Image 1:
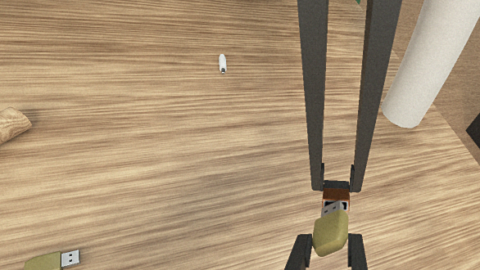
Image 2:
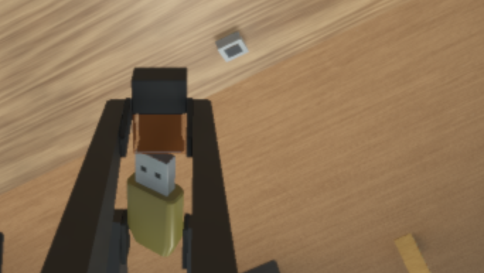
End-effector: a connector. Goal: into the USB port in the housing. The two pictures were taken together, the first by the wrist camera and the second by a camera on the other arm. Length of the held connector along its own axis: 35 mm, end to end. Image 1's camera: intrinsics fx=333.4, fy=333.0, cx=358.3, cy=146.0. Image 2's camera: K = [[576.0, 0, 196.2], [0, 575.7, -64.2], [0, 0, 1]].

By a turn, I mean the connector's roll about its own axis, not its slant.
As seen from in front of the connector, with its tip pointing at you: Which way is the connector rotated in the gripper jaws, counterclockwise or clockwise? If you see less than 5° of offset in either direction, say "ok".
clockwise
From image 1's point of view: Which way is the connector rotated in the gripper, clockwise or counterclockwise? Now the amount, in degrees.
27° counterclockwise
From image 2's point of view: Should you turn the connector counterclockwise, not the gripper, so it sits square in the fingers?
yes
